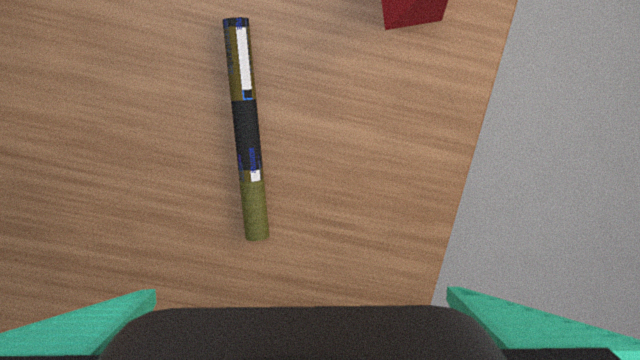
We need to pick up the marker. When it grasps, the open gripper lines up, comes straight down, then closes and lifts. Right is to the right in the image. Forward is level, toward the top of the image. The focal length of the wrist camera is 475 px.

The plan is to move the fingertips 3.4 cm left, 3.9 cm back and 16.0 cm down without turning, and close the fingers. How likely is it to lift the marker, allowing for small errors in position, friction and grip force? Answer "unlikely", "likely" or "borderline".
unlikely
